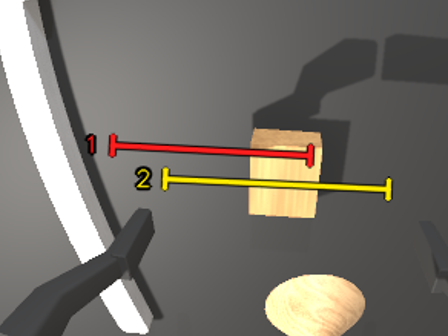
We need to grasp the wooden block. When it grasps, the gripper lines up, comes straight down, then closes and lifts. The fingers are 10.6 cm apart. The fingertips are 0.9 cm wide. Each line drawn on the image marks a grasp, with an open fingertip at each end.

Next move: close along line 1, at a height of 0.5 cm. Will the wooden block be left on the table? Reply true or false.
true
